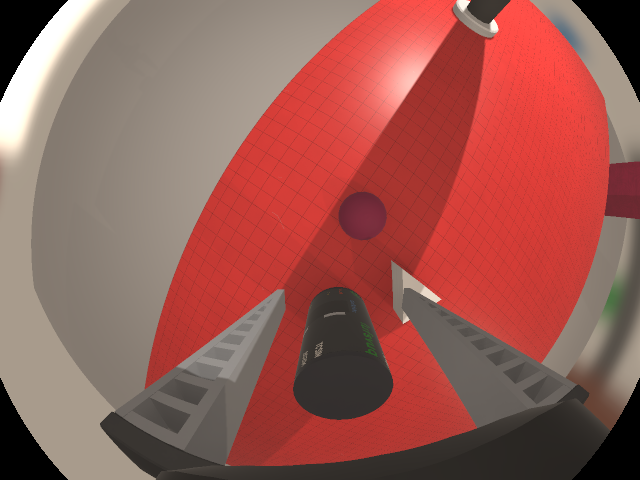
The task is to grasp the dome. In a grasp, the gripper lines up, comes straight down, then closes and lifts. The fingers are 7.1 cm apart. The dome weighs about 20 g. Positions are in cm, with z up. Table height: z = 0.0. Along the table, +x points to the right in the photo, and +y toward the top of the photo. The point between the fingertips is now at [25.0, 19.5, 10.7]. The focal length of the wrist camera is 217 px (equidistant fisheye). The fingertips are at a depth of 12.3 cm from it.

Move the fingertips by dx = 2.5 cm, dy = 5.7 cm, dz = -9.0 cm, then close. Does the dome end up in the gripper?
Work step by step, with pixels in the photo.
Open fingertips: [327, 206] and [399, 207]
Their height above the table: 1.7 cm
Way in: clear.
The fingers overlap it by 0.8 cm from their tips.
They meet a corner or a slope.
That's too steep for friction to hold.
Answer: No.

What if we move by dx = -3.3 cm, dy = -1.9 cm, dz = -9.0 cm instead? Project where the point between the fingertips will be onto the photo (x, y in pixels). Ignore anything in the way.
[305, 282]

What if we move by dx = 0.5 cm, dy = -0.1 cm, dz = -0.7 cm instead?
[351, 297]
